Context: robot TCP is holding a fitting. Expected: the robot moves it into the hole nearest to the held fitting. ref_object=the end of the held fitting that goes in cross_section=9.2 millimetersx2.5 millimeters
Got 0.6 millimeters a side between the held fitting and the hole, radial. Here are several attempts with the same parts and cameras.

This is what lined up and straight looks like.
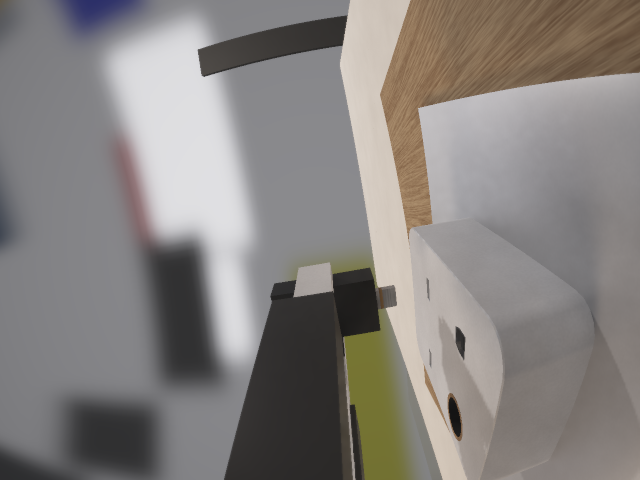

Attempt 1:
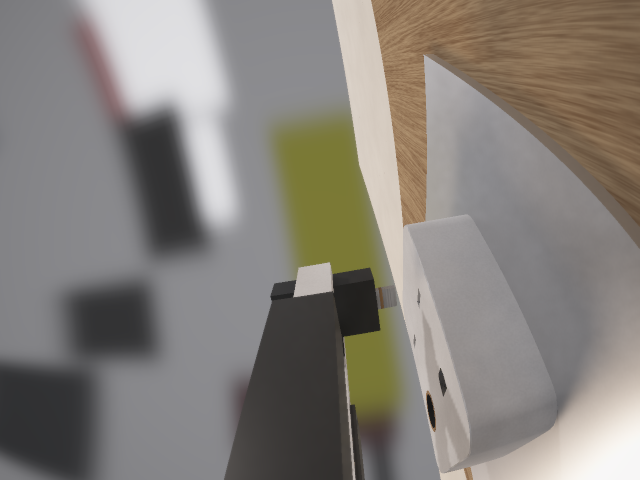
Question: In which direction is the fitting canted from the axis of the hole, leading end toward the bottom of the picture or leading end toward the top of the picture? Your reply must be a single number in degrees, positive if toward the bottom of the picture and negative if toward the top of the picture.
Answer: 0

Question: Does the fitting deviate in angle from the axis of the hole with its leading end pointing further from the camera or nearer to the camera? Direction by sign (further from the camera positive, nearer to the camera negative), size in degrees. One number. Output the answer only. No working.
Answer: 1

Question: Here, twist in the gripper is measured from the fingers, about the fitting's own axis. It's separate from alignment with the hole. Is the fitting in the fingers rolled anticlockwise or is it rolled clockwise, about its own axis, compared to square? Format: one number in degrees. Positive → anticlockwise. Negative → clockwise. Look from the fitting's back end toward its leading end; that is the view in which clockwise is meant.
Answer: 0

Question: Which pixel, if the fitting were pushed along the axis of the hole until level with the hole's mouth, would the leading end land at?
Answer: (417, 291)

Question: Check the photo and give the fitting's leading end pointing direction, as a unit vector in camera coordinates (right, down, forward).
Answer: [0.98, -0.17, -0.07]

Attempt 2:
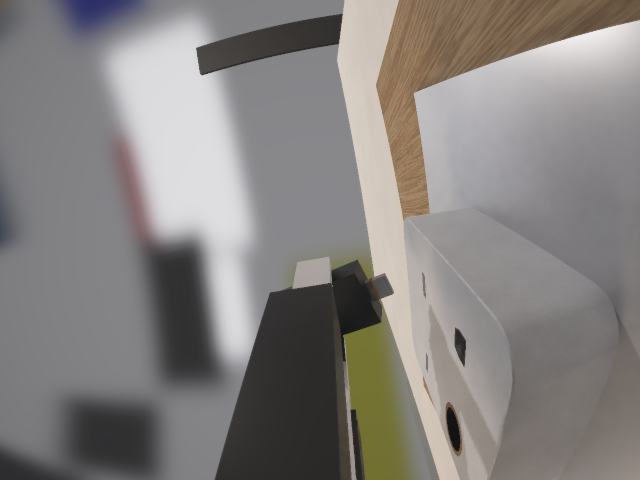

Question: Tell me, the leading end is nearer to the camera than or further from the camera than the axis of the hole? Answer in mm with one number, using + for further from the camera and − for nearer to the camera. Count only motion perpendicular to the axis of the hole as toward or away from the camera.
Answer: 5.5

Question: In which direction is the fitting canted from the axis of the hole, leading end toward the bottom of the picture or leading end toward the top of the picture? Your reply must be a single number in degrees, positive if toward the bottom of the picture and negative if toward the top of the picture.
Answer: -10

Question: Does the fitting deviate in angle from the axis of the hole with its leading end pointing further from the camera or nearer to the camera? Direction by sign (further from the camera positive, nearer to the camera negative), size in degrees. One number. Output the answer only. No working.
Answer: -18

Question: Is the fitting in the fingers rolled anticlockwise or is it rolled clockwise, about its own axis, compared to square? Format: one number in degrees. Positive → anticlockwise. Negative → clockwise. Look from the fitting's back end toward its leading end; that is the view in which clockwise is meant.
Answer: -2

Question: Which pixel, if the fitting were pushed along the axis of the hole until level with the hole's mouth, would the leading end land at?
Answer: (419, 277)

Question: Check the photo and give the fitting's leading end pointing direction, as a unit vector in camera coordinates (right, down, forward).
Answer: [0.86, -0.39, -0.34]
